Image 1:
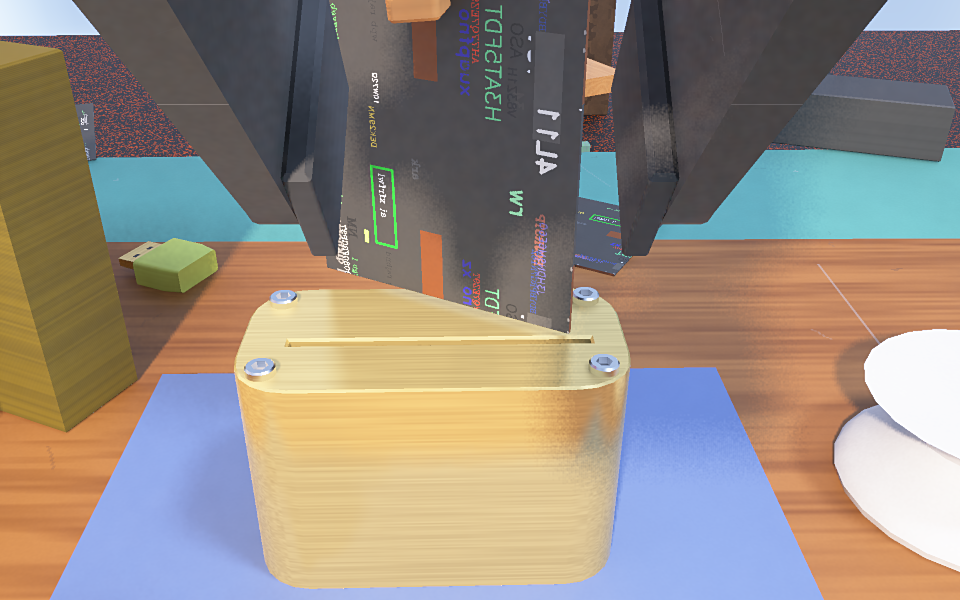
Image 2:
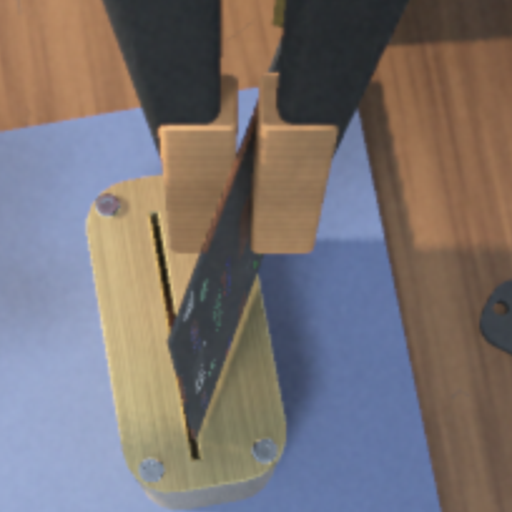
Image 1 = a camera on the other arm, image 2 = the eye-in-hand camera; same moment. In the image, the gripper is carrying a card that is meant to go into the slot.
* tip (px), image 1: (441, 298)
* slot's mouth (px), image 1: (440, 340)
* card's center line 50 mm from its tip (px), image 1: (433, 37)
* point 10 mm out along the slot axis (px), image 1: (439, 292)
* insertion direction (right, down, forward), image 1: [0.00, 0.87, 0.50]
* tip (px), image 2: (237, 321)
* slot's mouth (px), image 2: (174, 333)
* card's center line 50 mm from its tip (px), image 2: (238, 245)
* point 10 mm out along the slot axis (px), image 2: (172, 321)
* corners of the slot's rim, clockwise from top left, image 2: (149, 216), (158, 214), (199, 455), (191, 457)
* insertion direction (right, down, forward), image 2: [0.03, 0.15, 0.99]
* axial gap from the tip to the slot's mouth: 1.1 mm
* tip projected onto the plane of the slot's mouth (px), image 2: (237, 323)
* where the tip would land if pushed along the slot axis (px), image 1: (441, 303)
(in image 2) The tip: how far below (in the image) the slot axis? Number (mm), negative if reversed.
-2.2
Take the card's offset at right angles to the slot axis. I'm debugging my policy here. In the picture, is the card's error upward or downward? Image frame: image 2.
Upward
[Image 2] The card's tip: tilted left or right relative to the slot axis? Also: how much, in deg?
right, 1°
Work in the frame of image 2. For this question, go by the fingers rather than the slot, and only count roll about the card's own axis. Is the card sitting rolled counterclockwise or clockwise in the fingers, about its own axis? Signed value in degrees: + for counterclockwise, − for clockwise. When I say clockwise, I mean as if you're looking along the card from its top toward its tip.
-20
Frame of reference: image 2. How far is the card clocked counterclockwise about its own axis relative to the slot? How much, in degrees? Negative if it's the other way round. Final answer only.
-30
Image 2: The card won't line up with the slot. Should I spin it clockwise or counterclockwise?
Spin it 30° counterclockwise.
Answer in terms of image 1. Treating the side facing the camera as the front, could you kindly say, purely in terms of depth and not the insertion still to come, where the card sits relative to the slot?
Behind it
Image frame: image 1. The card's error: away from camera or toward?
Away from the camera.
